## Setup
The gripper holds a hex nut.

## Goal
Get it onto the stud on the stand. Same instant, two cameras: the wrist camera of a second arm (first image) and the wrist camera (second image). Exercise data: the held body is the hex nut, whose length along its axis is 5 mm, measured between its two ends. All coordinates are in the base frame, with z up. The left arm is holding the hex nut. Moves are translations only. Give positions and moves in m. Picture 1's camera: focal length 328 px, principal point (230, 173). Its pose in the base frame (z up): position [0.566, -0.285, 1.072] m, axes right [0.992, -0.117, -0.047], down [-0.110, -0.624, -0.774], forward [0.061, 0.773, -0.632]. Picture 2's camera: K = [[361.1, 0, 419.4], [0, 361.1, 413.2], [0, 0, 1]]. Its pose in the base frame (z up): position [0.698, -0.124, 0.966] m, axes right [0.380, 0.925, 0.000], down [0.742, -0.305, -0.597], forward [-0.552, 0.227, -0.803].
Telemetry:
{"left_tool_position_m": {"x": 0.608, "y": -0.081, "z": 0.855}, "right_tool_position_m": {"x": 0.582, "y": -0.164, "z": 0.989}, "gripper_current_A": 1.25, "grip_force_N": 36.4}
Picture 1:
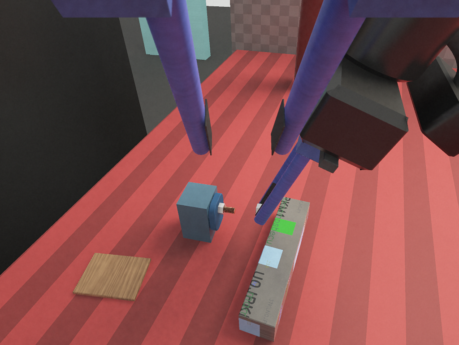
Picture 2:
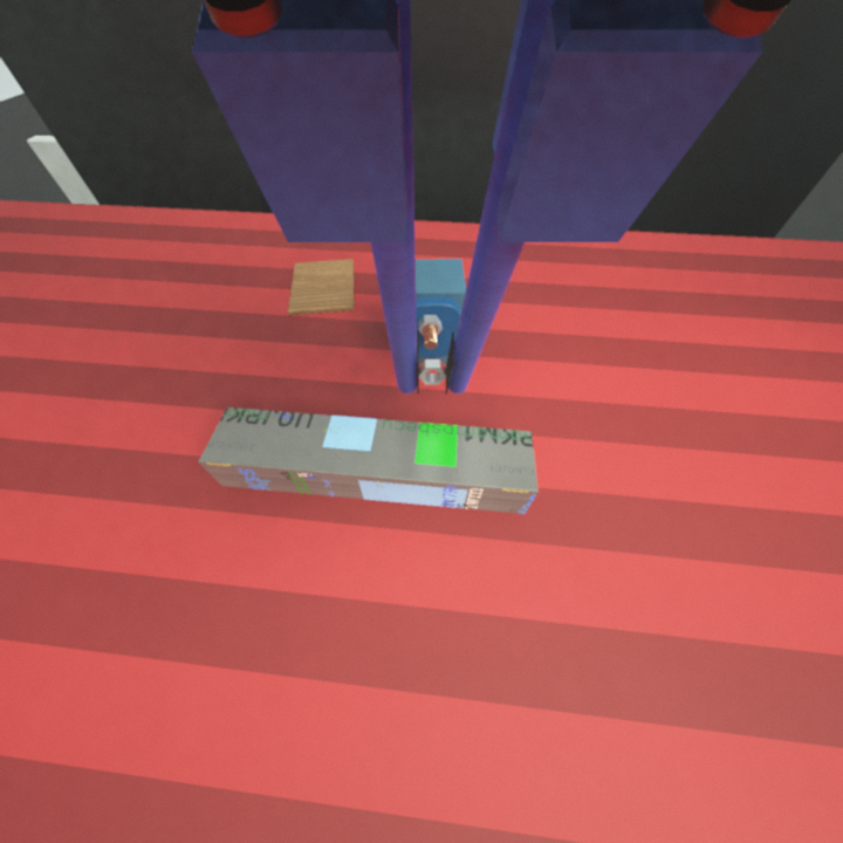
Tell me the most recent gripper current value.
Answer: 1.25 A
